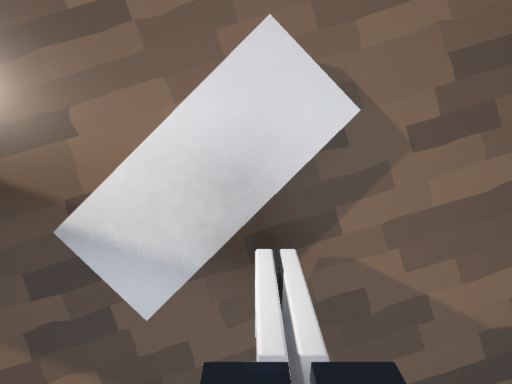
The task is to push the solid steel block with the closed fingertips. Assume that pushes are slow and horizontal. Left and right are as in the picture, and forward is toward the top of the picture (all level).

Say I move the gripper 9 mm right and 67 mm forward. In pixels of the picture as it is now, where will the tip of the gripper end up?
[298, 103]

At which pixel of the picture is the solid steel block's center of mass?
[211, 172]

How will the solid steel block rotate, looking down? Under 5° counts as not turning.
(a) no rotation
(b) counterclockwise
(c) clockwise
b

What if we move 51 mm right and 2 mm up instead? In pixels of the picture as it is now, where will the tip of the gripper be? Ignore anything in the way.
[403, 273]

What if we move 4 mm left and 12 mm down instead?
[263, 263]

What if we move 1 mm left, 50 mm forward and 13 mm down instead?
[270, 149]

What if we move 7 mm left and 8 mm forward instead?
[258, 252]
